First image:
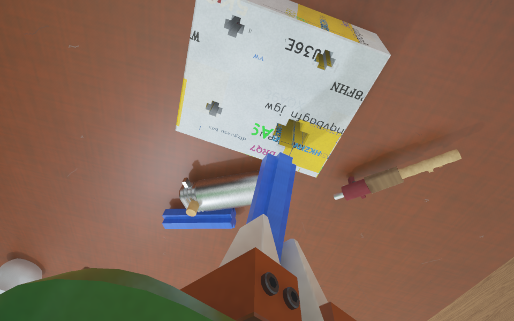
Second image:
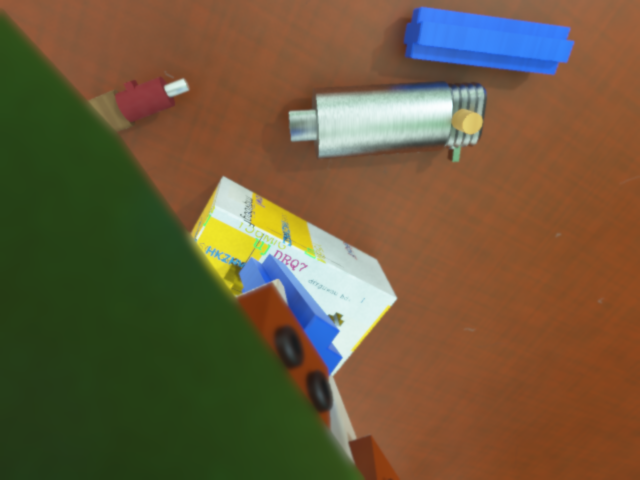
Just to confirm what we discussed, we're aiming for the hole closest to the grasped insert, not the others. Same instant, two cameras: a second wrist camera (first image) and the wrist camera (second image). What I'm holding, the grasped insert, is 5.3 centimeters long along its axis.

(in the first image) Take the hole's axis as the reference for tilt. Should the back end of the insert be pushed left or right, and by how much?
Right, 4°
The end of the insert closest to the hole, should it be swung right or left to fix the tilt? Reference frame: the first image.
It should be swung left.
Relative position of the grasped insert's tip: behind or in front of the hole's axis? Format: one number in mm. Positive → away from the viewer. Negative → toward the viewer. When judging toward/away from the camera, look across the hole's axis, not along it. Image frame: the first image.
8.7
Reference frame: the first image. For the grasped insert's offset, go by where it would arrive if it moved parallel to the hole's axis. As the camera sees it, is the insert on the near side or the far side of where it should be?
the far side
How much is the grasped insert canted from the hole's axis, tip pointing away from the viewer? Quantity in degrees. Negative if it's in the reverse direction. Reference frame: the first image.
-17
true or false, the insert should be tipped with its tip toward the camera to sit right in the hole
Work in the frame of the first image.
false
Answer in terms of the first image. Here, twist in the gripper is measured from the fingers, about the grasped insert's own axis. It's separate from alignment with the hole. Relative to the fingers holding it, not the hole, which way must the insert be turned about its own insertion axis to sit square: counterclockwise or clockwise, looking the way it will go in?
Clockwise
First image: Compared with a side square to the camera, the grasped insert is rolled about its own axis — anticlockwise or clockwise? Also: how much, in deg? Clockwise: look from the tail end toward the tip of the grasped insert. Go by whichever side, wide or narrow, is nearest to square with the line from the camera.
20° clockwise
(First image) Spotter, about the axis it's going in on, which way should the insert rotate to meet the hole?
Counterclockwise
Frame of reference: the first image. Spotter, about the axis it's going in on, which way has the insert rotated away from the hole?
Clockwise
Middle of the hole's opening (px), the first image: [290, 134]
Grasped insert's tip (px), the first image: [279, 161]
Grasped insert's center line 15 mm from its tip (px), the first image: [273, 189]
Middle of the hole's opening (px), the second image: [247, 281]
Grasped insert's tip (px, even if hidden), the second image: [263, 276]
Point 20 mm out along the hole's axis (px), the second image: [245, 317]
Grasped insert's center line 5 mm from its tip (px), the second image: [266, 281]
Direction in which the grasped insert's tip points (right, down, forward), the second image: [-0.28, -0.19, 0.94]
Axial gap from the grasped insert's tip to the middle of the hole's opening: 9.7 mm
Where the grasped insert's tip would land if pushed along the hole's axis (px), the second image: [263, 261]
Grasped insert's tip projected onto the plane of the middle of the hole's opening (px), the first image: [280, 149]
